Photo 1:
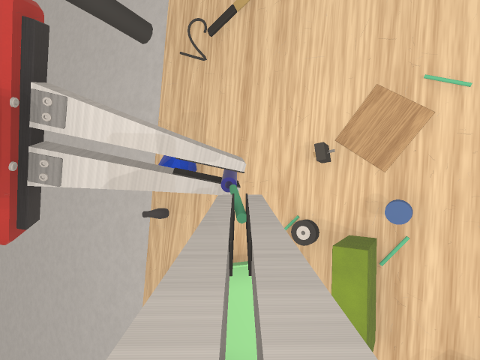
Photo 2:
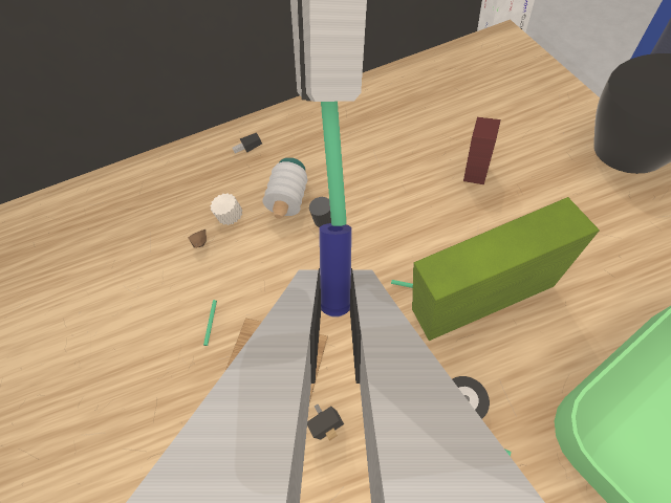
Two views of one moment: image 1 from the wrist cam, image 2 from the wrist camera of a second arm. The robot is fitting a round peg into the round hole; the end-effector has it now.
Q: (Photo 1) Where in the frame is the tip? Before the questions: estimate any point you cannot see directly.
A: (233, 188)

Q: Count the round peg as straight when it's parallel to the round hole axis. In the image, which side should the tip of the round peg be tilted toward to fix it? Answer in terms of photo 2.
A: Left

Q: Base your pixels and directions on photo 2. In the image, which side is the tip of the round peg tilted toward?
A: Right

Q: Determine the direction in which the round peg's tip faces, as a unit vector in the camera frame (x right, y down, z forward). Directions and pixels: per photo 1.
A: [-0.10, -0.23, 0.97]

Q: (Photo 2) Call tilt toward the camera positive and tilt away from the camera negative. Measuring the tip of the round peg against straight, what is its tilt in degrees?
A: +4.3°

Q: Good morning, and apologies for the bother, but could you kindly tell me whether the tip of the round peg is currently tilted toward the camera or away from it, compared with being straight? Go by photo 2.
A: Toward

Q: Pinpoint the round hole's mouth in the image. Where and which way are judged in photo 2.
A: (335, 228)

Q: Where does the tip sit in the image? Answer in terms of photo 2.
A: (339, 223)

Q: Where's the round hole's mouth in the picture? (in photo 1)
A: (228, 184)

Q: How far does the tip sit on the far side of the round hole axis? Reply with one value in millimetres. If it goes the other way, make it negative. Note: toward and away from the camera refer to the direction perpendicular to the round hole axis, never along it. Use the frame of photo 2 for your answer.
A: 2.7

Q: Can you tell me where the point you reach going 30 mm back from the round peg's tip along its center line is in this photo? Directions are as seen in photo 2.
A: (330, 112)

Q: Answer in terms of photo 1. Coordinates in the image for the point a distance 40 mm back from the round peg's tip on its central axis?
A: (240, 212)

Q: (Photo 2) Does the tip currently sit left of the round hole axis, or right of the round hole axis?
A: right

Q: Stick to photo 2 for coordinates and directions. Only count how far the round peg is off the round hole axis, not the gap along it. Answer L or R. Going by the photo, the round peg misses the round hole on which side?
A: R

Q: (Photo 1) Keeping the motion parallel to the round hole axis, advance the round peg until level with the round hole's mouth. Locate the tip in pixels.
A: (233, 187)

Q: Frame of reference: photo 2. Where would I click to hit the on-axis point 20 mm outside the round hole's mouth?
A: (335, 156)

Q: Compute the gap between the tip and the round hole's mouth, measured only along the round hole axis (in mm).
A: 0.4 mm

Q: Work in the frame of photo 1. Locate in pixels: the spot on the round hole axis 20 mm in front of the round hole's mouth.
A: (227, 197)

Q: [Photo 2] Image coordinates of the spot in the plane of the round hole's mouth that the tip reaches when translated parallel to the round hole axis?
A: (339, 225)

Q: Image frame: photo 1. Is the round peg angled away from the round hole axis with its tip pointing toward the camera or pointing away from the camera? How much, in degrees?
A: away, 4.0°

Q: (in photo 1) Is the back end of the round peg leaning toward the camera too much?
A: Yes
